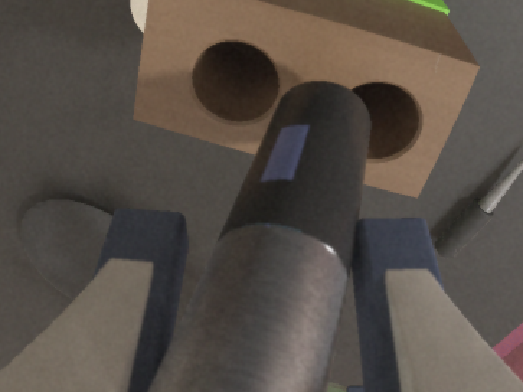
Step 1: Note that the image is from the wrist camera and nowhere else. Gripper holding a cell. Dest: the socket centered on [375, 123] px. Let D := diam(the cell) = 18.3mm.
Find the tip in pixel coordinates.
(322, 122)
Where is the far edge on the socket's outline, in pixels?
(375, 160)
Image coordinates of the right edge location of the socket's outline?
(419, 122)
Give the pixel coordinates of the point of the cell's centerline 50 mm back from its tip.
(252, 357)
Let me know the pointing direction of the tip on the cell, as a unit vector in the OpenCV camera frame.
[0.26, -0.50, 0.83]
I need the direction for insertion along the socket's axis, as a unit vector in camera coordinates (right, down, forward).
[0.16, -0.45, 0.88]
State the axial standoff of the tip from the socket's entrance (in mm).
10.2 mm
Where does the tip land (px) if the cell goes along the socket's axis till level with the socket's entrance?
(324, 97)
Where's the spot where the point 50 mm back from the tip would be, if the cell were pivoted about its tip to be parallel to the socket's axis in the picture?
(300, 349)
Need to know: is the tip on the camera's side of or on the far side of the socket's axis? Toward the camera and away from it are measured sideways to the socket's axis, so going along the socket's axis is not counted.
camera's side
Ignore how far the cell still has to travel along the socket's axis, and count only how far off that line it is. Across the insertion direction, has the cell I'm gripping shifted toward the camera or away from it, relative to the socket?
It has shifted toward the camera.
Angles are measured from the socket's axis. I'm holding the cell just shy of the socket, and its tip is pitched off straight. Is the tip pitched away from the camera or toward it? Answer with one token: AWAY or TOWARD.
TOWARD
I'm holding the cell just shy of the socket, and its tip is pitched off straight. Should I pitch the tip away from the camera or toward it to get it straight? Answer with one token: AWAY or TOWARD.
AWAY
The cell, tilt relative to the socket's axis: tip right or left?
right
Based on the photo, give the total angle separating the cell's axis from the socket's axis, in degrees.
7 degrees
